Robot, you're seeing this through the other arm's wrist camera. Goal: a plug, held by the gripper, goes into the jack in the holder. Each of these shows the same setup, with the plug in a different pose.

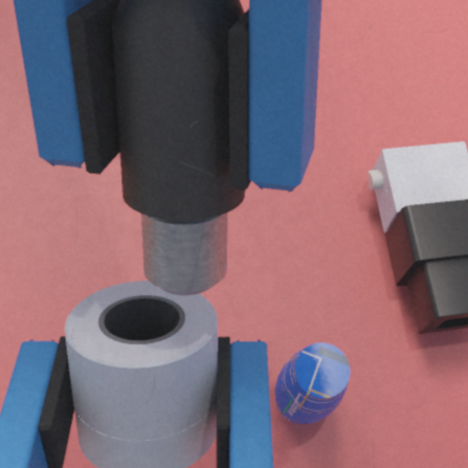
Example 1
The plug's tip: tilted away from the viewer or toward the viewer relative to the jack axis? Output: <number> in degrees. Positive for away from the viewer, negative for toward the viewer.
0

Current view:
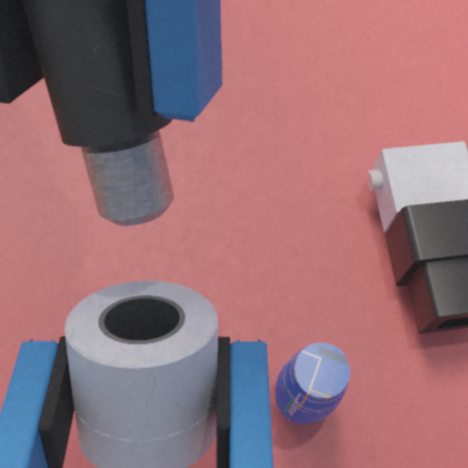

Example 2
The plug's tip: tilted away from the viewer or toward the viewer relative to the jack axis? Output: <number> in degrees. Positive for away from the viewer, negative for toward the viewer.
-6

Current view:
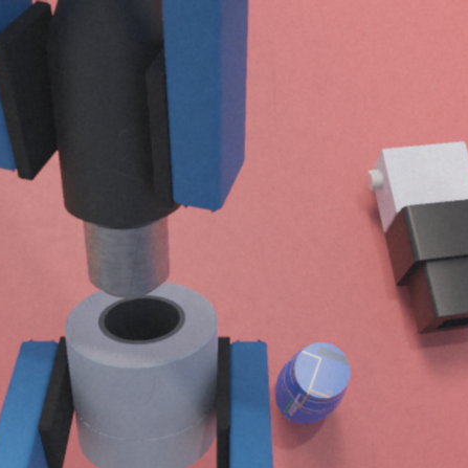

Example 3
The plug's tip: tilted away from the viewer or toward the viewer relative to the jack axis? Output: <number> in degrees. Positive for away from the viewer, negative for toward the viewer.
0

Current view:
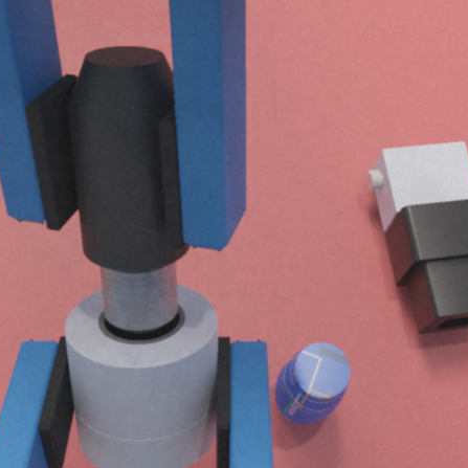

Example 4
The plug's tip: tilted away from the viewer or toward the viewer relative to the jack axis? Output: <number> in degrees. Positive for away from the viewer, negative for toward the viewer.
0

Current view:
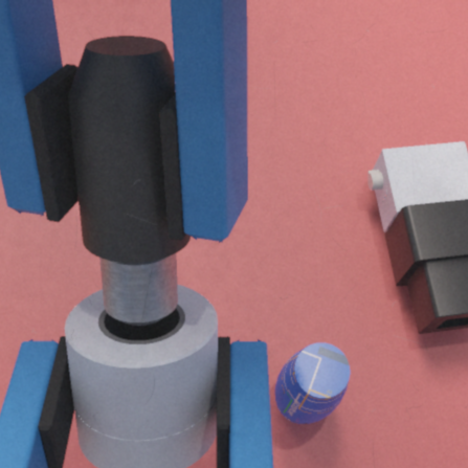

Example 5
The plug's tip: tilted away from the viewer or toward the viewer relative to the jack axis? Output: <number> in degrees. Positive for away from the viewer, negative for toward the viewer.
0

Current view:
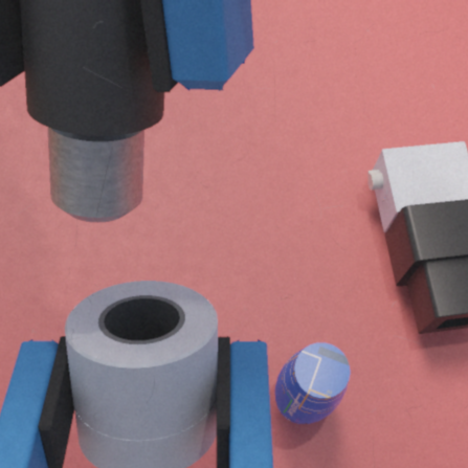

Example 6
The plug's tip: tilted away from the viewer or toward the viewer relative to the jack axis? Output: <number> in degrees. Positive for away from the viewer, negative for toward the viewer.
+3

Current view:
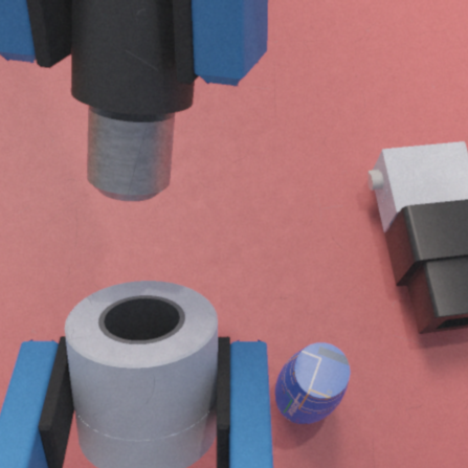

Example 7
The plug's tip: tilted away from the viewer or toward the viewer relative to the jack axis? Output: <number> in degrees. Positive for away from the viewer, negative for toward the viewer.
-2

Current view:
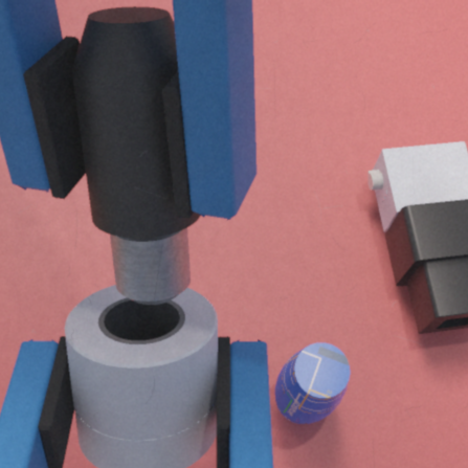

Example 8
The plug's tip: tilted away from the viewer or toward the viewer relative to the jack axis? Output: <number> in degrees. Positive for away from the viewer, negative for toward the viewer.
-1
